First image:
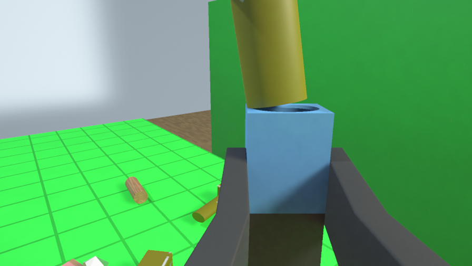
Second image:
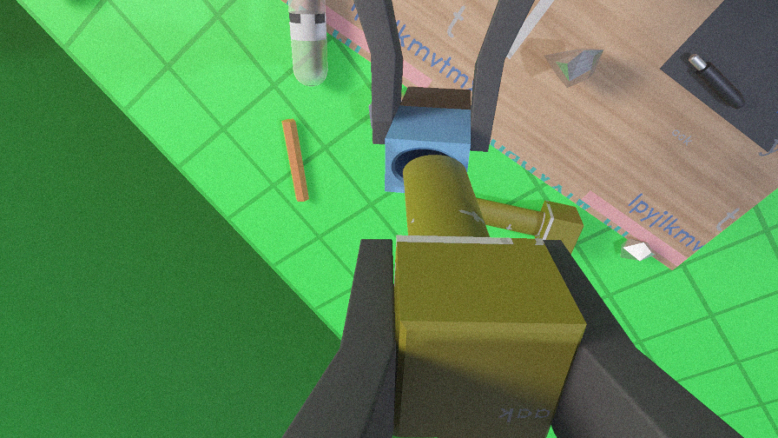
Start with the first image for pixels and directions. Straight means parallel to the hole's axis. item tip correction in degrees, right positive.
-9

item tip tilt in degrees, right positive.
9

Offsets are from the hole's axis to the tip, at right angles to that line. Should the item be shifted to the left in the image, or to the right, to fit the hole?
It should be shifted to the right.
